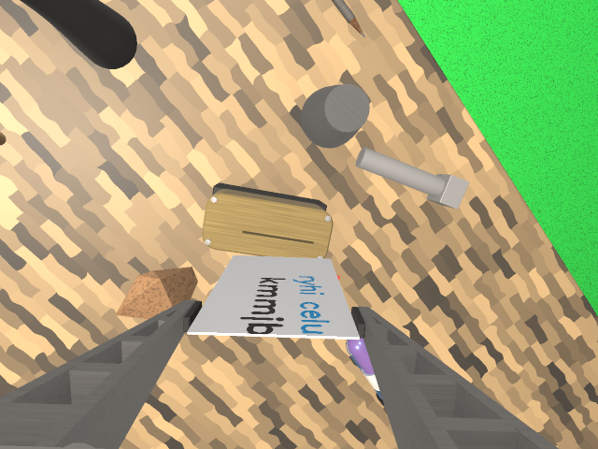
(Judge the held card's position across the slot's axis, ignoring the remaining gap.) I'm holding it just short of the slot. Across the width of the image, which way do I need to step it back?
To the right.
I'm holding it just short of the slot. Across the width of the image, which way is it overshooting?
To the left.
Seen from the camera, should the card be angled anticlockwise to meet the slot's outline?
No
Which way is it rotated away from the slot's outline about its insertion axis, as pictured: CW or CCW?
CCW
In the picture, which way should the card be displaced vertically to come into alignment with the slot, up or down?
Down
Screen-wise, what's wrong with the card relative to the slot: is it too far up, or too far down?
It's too far up on the screen.
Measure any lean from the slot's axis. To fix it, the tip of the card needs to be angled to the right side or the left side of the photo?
It needs to be angled to the left side.
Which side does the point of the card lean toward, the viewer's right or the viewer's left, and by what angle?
The viewer's right, 6°
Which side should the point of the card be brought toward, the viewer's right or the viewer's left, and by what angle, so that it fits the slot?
The viewer's left, 6°
